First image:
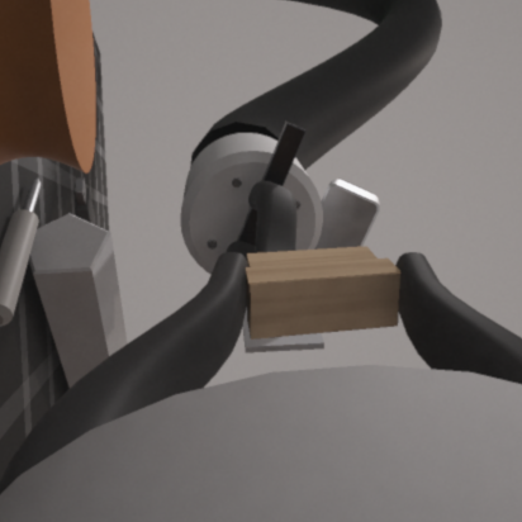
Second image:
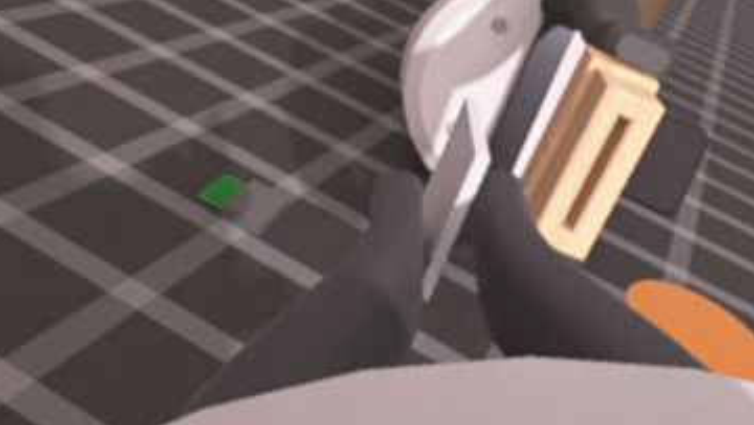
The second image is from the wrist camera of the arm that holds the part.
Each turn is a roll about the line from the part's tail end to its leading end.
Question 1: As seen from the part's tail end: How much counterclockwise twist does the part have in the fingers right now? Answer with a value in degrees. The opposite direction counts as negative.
-21
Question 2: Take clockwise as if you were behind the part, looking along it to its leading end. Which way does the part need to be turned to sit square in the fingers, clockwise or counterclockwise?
Counterclockwise
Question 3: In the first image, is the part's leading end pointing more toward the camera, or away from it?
Toward
